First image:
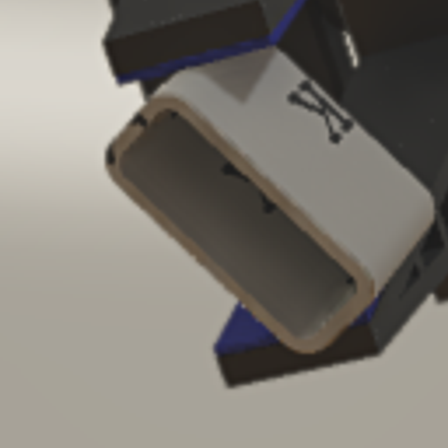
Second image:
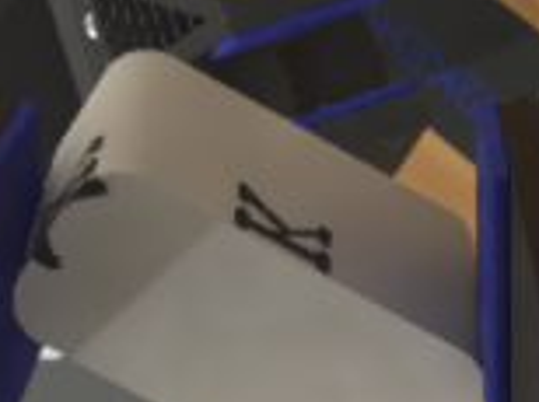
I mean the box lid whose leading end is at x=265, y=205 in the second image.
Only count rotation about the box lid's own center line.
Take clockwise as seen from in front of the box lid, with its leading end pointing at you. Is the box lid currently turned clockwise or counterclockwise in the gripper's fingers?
counterclockwise
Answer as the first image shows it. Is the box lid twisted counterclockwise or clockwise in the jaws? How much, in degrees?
counterclockwise, 31.7 deg
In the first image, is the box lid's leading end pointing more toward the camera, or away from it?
toward
